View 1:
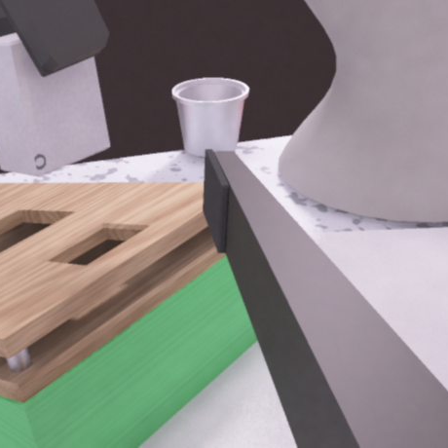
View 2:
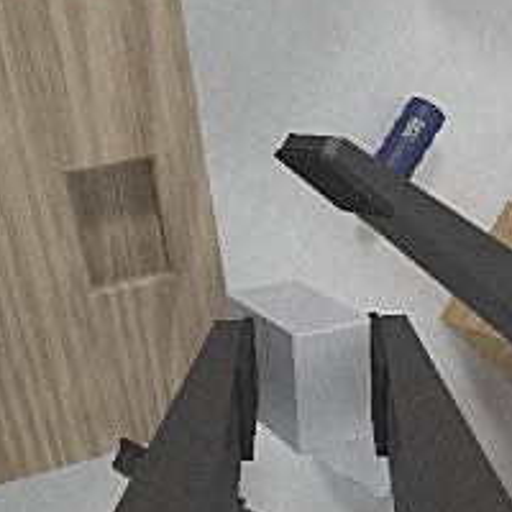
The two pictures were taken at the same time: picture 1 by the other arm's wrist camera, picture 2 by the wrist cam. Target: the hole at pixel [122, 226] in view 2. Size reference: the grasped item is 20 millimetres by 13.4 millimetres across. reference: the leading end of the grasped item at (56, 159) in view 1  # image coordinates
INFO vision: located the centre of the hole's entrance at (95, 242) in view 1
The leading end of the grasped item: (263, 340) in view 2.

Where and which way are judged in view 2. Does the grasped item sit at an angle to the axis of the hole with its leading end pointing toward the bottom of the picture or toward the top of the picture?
Down
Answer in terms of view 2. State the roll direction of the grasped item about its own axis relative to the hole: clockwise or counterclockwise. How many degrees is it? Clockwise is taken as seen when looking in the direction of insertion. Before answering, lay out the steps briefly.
Across its leading end, its midline runs from (260, 288) to (267, 389)
Matched to the hole, that would run from (256, 289) to (271, 388)
So it's rolled about 5° clockwise
Final answer: 5° clockwise
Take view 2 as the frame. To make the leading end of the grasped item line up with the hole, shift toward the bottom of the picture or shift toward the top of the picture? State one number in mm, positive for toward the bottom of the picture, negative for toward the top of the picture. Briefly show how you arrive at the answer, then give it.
Leading end at (263, 340), hole at (122, 226)
Gap along the axis ≈ 28.3 mm
Pushed straight in, it lands at (217, 295)
Its miss has a component of 78.8 px toward the bottom of the picture
Scale that way ≈ 4.98 px/mm
Offset = 78.8 / 4.98 = 15.8 mm
Final answer: -15.8
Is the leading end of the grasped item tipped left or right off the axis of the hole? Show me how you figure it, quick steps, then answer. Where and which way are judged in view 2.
Leading end at (263, 340)
20 mm back along its center line: (314, 373)
If it were straight, that would be at (304, 379)
The difference has a component of 10.3 px right
At about 5.85 px/mm, that's 10.3 / 5.85 = 1.8 mm
Its tail end leans asin(1.8 / 20) = 5° that way, so its leading end points left
Final answer: Left
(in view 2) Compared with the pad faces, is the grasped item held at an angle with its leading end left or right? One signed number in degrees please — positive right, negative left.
-26
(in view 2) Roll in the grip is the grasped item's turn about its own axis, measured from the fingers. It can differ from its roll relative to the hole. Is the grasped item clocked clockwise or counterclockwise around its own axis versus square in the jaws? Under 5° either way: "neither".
neither
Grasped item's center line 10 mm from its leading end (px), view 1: (47, 115)
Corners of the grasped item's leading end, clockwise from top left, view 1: (4, 170), (71, 144), (107, 148), (39, 177)
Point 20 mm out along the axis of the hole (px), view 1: (74, 168)
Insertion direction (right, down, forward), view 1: [0.26, 0.93, 0.24]
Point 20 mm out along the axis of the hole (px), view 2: (147, 252)
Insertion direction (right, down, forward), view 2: [-0.38, -0.33, 0.86]
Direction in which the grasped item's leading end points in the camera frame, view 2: [-0.46, -0.29, 0.84]
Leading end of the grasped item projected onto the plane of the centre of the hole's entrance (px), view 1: (90, 278)
